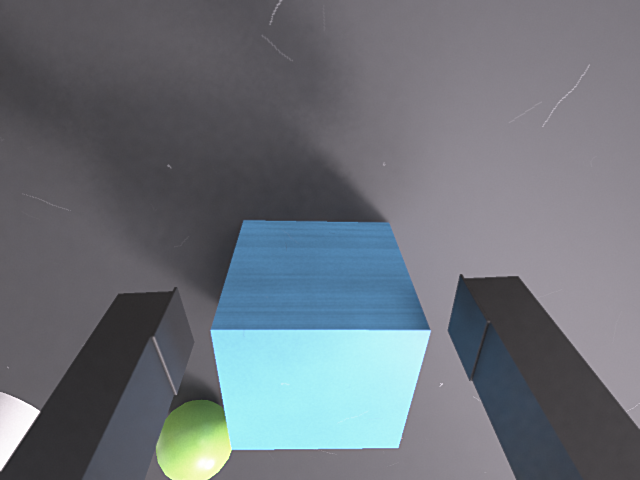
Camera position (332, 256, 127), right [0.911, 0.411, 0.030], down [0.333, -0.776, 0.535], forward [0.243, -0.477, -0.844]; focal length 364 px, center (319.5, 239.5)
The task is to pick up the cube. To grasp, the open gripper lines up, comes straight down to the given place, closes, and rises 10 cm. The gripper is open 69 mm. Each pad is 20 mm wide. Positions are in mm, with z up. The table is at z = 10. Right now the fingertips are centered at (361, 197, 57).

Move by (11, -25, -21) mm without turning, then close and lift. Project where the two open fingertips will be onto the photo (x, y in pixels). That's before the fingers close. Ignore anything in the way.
(217, 330) and (415, 321)

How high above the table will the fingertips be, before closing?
26 mm

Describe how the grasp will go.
It's held firmly, and lifts cleanly.
